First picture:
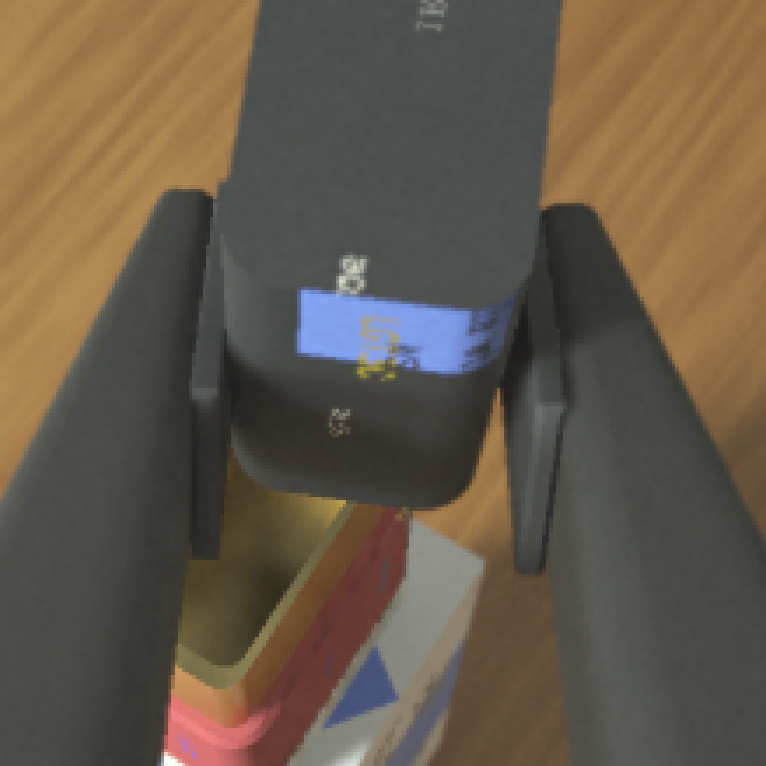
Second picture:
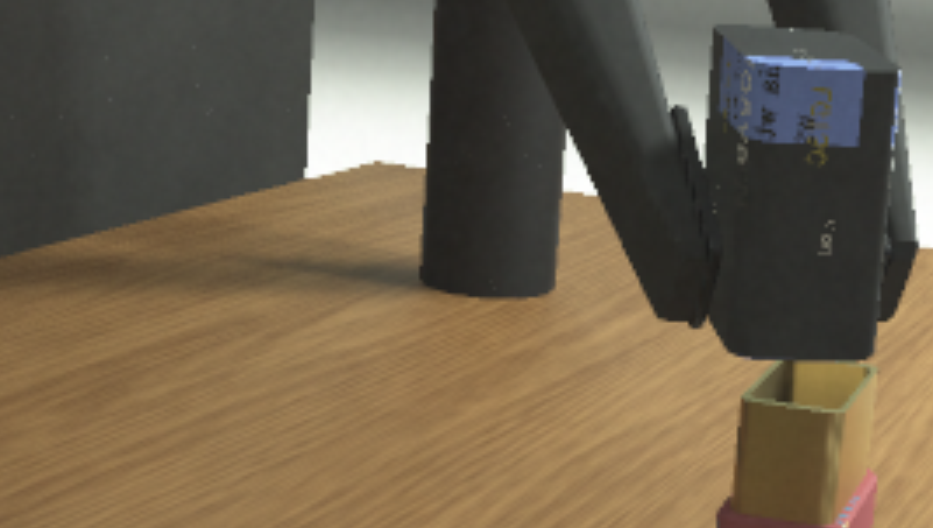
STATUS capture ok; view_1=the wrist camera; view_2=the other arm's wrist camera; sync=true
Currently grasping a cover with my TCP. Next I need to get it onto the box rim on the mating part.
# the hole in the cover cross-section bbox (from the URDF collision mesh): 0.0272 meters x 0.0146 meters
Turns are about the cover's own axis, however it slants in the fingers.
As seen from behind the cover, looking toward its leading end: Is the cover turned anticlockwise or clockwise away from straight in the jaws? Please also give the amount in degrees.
clockwise, 6 degrees
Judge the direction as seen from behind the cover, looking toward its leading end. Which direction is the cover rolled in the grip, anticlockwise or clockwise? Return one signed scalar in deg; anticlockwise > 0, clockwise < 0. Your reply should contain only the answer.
-6
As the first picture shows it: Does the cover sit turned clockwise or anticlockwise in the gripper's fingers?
clockwise
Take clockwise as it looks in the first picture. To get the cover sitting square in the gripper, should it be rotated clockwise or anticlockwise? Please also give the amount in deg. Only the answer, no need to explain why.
anticlockwise, 6 degrees
